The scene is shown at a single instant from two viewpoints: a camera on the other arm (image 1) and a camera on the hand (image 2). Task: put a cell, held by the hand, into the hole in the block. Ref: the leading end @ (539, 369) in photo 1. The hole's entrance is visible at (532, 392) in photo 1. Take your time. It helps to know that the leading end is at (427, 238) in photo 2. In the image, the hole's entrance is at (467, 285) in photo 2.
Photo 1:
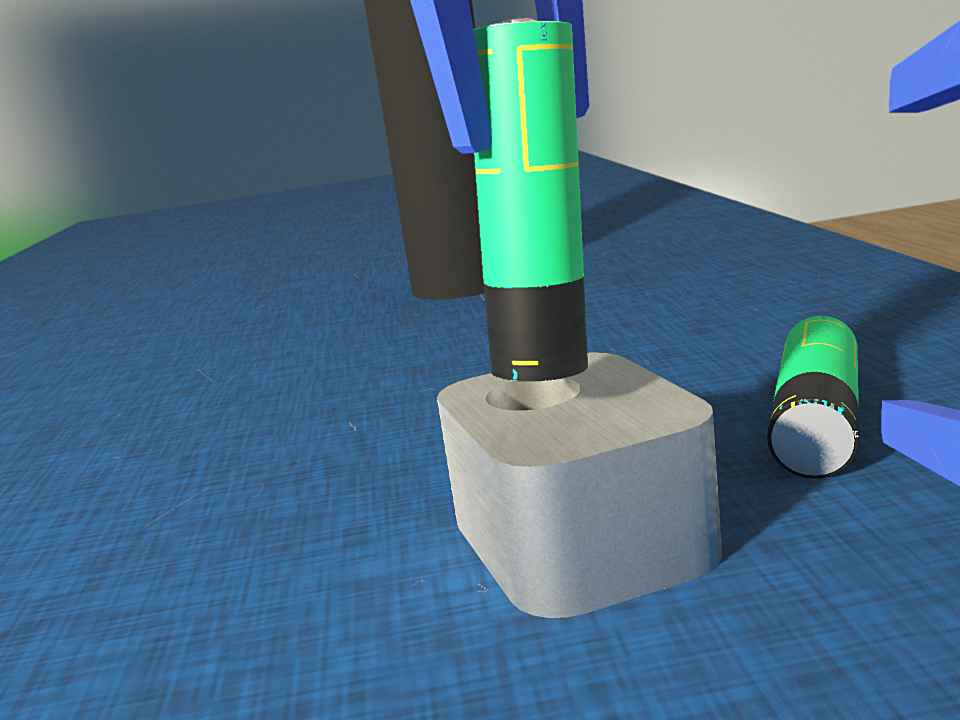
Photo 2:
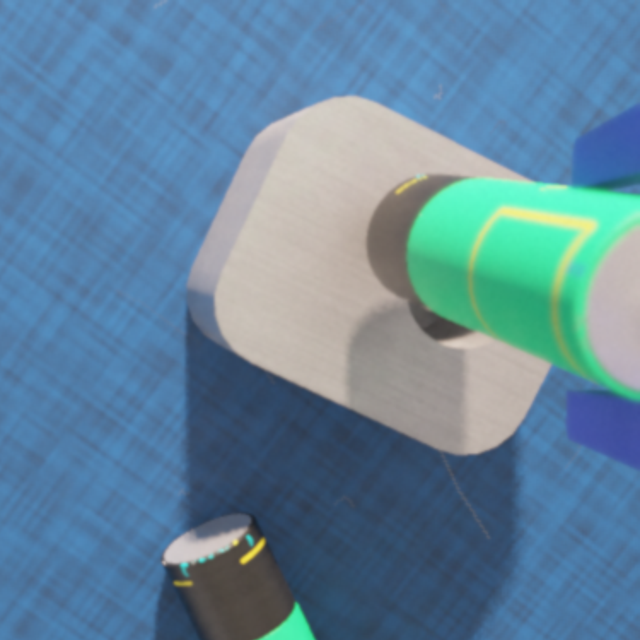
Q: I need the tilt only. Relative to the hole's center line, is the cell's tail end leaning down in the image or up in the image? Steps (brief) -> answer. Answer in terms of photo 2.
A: Leading end at (427, 238)
50 mm back along its center line: (579, 278)
If it were straight, that would be at (579, 239)
The difference has a component of 39.4 px down in the image
At about 8.48 px/mm, that's 39.4 / 8.48 = 4.6 mm
Its tail end leans asin(4.6 / 50) = 5° that way, so its leading end points up in the image
Answer: down
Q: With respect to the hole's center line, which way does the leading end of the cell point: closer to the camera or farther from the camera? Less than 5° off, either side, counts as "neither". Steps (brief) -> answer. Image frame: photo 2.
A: Leading end at (427, 238)
50 mm back along its center line: (579, 278)
If it were straight, that would be at (579, 239)
The difference has a component of 5.4 px farther from the camera
At about 8.05 px/mm, that's 5.4 / 8.05 = 0.7 mm
Its tail end leans asin(0.7 / 50) = 1° that way, so its leading end points closer to the camera
Answer: neither
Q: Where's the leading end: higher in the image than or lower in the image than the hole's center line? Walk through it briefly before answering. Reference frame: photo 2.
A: Leading end at (427, 238), hole at (467, 285)
Gap along the axis ≈ 9.9 mm
Pushed straight in, it lands at (407, 238)
Its miss has a component of 42.9 px up in the image
Scale that way ≈ 5.84 px/mm
Offset = 42.9 / 5.84 = 7.3 mm
Answer: higher
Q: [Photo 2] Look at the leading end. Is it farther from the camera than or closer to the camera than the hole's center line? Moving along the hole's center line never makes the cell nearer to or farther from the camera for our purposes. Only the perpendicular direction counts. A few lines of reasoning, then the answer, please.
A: Photo 2: leading end at (427, 238), hole at (467, 285)
Photo 1: leading end at (539, 369), hole at (532, 392)
Let g be the gap along the axis, d the offset away from photo 2's camera, and s the offset downward in photo 2
s ≈ -7.3 mm
In photo 2 it looks -7.3 mm out along the axis: 0.38 g + 0.92 d + 0.04 s = -7.3
In photo 1 it looks 4.7 mm out along the axis: 0.94 g + 0.26 d + 0.22 s = 4.7
Solving: g = 10.0 mm, d = -11.7 mm
Answer: closer
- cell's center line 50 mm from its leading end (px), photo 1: (524, 131)
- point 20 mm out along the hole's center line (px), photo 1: (522, 309)
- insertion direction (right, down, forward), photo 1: [0.14, 0.94, 0.30]
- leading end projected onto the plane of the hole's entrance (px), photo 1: (544, 412)
